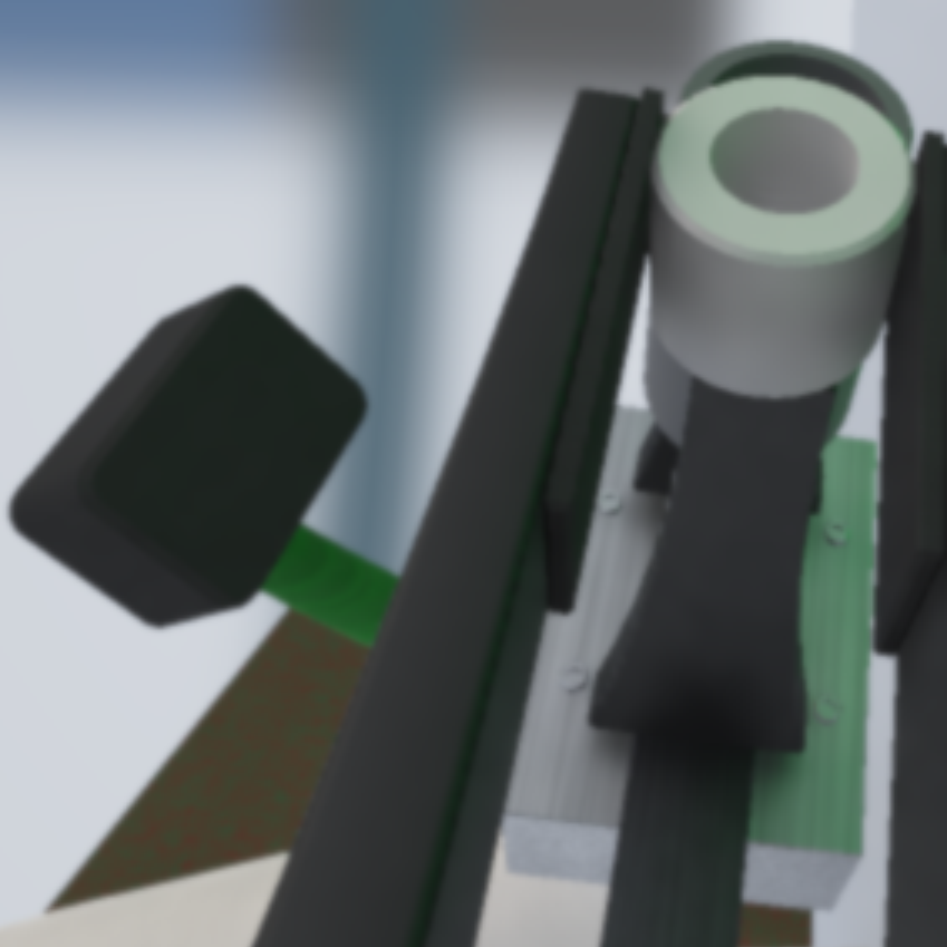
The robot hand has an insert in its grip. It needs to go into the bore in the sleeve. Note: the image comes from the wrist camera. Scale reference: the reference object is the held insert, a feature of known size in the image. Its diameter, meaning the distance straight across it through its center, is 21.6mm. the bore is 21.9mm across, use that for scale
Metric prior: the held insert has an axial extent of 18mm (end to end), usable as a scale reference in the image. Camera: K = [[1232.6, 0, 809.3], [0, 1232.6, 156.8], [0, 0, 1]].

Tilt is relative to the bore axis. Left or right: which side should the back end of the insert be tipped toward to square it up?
Right
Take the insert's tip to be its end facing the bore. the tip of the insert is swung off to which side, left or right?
right
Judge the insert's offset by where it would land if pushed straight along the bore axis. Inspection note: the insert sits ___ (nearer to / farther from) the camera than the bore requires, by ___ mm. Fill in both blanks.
Nearer to, 33.9 mm
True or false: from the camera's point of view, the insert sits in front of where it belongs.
True
